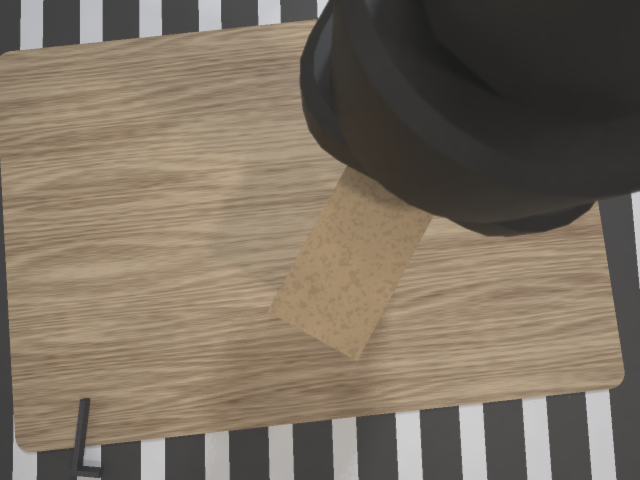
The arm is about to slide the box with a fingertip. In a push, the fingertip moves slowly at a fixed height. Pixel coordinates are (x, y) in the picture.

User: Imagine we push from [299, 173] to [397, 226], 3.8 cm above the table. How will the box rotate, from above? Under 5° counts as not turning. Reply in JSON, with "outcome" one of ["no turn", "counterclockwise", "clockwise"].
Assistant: {"outcome": "clockwise"}
